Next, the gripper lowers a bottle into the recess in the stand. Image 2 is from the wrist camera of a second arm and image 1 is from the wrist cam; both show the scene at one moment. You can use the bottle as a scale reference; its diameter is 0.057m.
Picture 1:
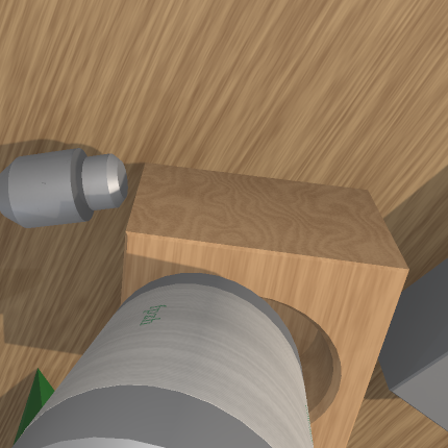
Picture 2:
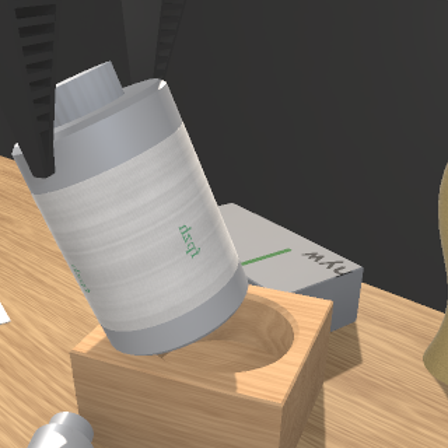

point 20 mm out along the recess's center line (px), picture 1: [239, 430]

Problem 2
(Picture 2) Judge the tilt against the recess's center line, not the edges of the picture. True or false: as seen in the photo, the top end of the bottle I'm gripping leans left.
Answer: True
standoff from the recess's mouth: 11.3 mm
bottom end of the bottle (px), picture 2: [179, 311]

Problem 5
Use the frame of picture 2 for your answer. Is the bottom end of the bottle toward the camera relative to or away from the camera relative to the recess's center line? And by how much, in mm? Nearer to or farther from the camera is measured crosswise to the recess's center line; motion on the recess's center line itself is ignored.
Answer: toward, 7.2 mm

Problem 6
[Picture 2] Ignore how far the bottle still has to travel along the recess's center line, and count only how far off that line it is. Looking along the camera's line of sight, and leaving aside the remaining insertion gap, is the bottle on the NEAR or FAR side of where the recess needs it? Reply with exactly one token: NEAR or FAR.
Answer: NEAR
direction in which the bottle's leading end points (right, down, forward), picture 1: [0.22, -0.05, 0.97]
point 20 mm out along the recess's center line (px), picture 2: [221, 282]
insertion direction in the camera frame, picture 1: [0.12, -0.42, 0.90]
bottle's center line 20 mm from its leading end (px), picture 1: [189, 405]
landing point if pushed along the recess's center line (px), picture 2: [180, 337]
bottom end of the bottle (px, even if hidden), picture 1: [198, 368]
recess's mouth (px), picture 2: [220, 327]
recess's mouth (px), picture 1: [237, 373]
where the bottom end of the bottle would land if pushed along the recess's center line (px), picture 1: [200, 339]
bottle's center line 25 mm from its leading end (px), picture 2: [152, 255]
